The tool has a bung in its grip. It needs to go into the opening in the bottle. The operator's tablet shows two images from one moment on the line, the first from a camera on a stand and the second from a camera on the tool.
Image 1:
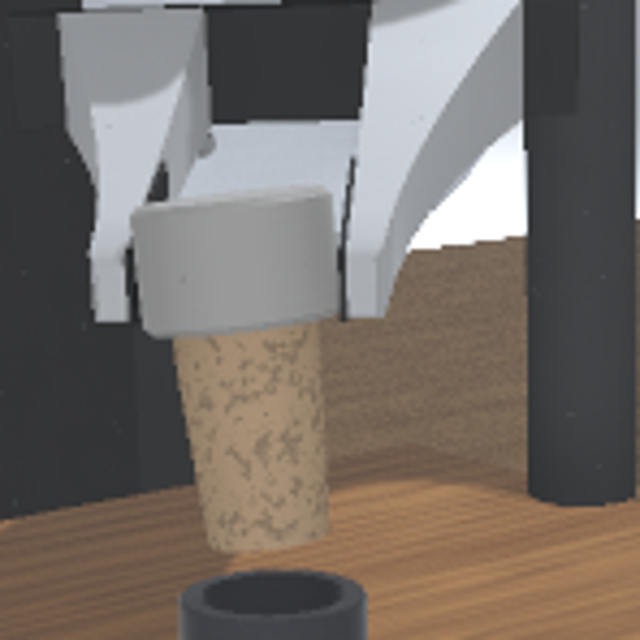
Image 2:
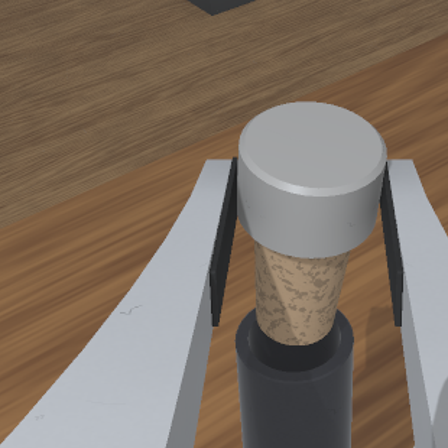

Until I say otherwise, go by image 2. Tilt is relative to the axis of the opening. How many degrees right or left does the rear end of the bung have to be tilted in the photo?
5° left.
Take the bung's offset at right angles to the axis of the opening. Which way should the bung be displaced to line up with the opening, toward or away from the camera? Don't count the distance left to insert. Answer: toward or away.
away
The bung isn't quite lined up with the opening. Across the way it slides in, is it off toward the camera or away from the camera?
toward
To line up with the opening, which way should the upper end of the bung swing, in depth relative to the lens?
Away from the lens
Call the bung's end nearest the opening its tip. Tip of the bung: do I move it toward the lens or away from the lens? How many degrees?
Toward the lens, 4°
